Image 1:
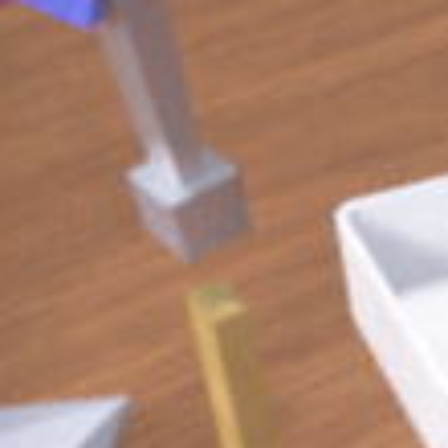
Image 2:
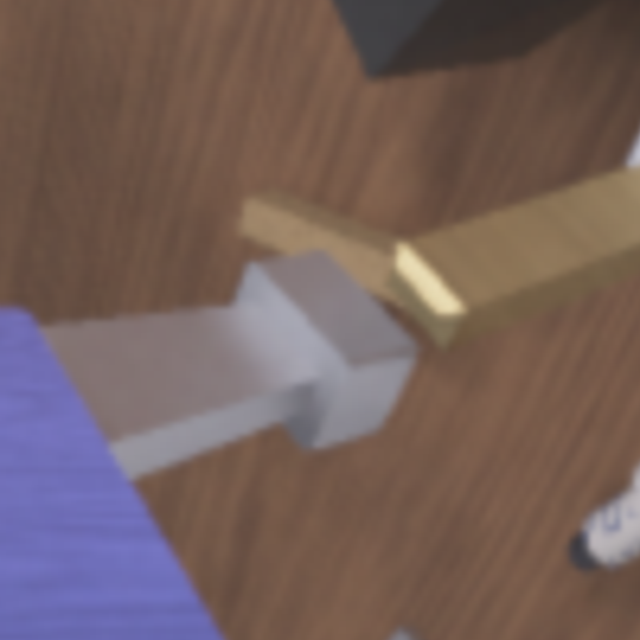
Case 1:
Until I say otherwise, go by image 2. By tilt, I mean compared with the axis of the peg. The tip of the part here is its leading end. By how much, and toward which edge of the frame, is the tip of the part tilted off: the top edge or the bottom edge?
4° toward the bottom edge
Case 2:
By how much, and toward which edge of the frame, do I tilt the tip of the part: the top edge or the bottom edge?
4° toward the top edge
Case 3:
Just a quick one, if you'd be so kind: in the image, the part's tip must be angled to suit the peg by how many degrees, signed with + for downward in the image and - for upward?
-4°
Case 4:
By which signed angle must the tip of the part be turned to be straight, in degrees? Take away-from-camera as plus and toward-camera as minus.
-5°
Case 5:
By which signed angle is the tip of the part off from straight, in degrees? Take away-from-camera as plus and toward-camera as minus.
+5°
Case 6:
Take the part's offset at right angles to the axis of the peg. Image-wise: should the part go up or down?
Up
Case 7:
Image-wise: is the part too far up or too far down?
Too far down
